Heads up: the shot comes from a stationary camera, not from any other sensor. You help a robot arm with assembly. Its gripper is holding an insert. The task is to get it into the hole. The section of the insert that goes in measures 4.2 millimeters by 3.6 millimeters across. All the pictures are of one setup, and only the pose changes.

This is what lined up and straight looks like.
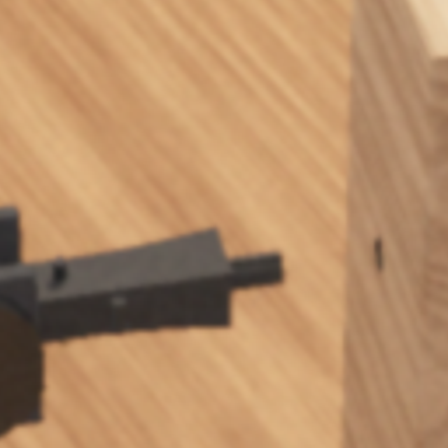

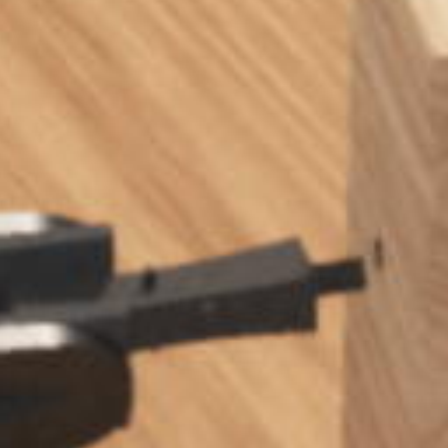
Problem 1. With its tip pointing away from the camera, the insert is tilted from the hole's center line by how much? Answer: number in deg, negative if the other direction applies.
2.3

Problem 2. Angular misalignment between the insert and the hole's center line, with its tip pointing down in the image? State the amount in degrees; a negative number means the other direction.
-1.2

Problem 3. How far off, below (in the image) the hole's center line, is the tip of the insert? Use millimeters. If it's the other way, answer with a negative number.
2.0
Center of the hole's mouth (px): [379, 255]
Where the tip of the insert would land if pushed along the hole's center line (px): [365, 274]
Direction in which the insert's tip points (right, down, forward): [0.98, -0.17, 0.09]

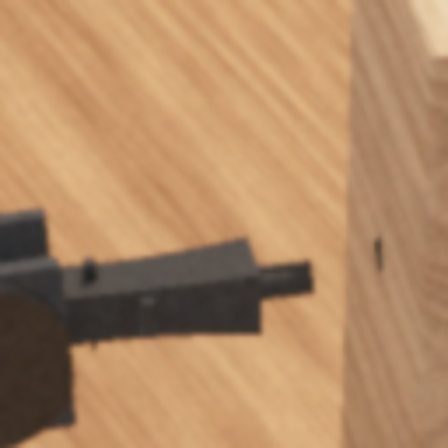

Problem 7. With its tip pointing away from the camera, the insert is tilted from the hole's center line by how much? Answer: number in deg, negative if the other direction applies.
-1.2

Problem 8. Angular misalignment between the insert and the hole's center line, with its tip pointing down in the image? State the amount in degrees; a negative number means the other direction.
1.8

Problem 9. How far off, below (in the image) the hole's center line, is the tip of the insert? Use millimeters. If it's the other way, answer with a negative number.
1.7
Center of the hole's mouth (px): [379, 255]
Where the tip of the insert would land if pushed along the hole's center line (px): [378, 269]
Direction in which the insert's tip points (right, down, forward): [0.99, -0.11, 0.04]

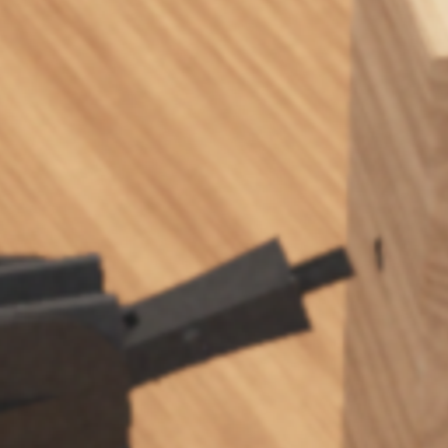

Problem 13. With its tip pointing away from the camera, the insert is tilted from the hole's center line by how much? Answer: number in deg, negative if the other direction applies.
-12.6

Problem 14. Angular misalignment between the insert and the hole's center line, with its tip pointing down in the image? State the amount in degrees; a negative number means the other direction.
-13.3

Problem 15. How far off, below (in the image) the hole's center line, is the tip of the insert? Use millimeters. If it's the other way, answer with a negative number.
0.3
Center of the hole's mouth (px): [379, 255]
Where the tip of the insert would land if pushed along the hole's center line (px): [381, 257]
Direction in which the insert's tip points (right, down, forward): [0.92, -0.35, -0.17]

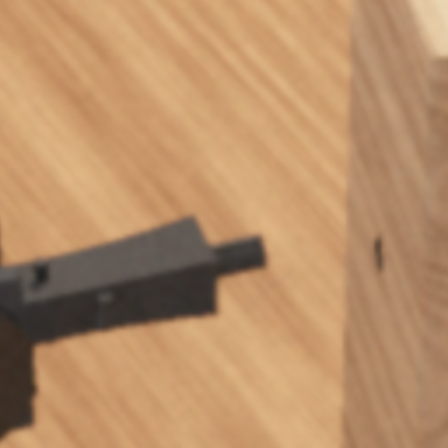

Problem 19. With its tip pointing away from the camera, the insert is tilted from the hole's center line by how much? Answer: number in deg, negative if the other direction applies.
2.9

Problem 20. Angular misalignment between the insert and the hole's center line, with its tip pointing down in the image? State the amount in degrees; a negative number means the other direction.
-4.4

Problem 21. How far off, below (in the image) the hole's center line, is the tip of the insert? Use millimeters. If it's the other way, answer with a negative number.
-2.1
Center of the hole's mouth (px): [379, 255]
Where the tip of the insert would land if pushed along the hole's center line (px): [385, 235]
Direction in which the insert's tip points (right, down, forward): [0.97, -0.22, 0.10]

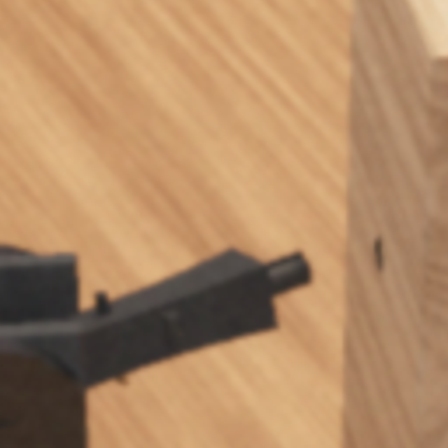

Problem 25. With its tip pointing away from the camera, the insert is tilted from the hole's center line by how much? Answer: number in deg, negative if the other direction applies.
14.3

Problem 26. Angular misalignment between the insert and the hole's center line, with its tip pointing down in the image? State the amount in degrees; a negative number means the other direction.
-10.7

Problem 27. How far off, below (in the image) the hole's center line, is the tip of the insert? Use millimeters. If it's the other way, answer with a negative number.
0.5
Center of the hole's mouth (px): [379, 255]
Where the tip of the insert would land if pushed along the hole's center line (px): [374, 259]
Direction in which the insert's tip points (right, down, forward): [0.90, -0.33, 0.28]

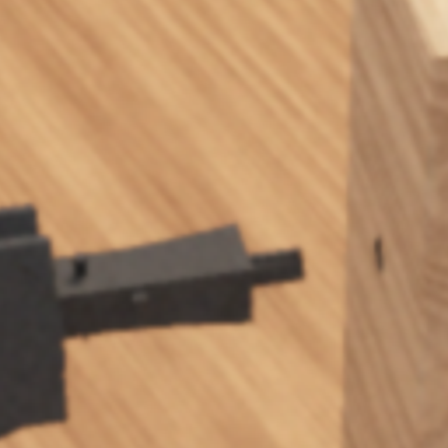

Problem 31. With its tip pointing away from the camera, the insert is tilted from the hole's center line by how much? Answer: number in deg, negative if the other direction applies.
-0.3

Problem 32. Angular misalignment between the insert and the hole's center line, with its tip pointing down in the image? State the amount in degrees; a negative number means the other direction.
0.2

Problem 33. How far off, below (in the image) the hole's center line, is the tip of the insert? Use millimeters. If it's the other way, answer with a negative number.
-0.1
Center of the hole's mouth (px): [379, 255]
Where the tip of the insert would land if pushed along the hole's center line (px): [378, 254]
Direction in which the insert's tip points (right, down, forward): [0.99, -0.14, 0.05]

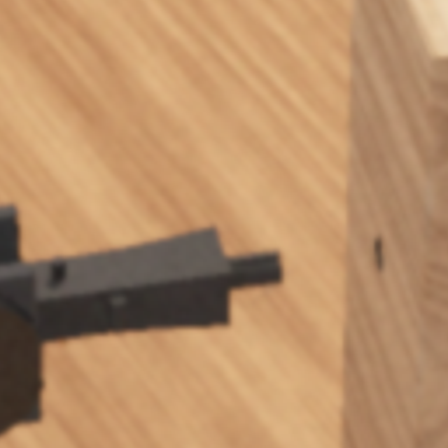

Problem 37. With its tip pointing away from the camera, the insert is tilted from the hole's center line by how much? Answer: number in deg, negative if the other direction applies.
0.0

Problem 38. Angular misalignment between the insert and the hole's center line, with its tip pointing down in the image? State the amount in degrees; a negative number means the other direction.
0.0

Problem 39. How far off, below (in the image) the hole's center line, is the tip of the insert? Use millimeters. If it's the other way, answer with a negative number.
-0.1
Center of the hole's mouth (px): [379, 255]
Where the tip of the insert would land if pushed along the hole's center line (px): [379, 254]
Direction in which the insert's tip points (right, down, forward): [0.99, -0.14, 0.05]
